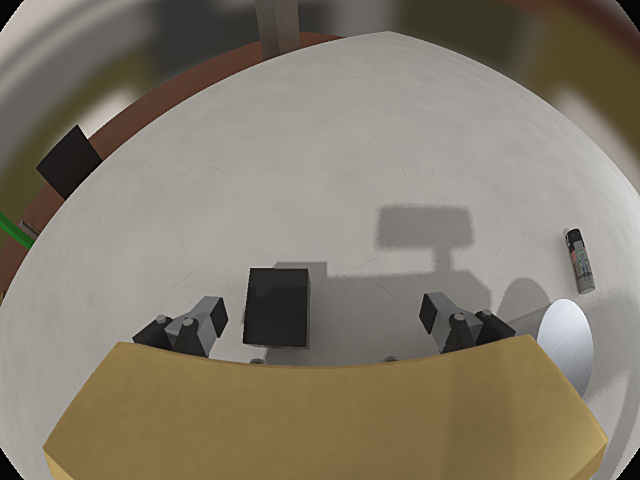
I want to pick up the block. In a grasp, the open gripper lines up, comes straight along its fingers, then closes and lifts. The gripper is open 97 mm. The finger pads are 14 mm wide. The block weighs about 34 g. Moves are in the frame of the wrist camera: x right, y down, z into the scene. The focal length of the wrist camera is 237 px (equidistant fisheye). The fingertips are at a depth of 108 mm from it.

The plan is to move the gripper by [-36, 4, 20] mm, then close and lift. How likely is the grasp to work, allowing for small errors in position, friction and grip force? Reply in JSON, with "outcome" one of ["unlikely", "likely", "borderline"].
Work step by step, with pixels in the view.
Open fingertips: [186, 301] and [344, 305]
Their height above the table: 21 mm
Way in: clear.
The fingers overlap it by 15 mm from their tips.
Width at the pads: 33 mm
Once gripped, the pads press on it head-on.
Weight: about 34 g
Center of mass: [279, 310]
The pads can hold that.
Answer: {"outcome": "likely"}
